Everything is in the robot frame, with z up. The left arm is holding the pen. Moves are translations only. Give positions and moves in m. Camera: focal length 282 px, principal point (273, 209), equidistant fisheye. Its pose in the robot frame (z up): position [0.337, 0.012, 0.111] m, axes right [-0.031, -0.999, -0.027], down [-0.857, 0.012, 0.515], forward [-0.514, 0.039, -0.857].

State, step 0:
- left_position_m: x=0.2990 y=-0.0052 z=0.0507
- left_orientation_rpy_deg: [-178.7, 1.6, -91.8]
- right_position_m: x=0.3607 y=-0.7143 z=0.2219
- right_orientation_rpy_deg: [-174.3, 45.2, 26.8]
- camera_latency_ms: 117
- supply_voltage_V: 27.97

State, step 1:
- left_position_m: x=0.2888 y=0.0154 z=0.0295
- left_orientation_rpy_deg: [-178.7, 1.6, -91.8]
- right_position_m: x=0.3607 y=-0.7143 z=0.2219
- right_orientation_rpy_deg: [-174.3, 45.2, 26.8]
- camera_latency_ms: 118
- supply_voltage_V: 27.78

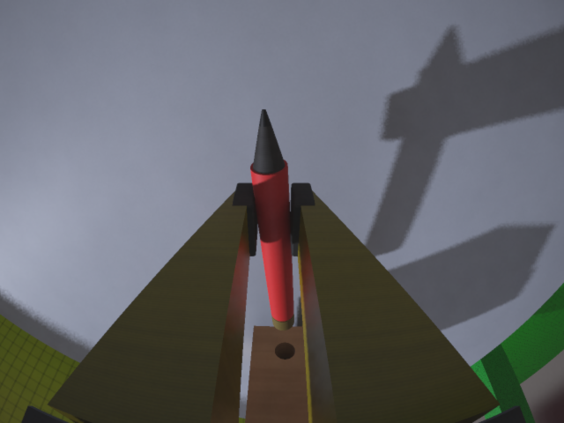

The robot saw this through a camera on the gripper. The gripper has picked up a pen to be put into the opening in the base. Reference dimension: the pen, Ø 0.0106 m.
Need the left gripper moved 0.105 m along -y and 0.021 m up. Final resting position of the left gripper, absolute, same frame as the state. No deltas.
x=0.2888 y=-0.0896 z=0.0505

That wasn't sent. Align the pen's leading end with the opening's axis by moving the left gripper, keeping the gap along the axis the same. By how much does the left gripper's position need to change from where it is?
x=0.0000 y=-0.0014 z=0.0037

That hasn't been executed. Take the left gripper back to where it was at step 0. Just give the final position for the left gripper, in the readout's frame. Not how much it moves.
x=0.2990 y=-0.0052 z=0.0507

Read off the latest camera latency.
118 ms
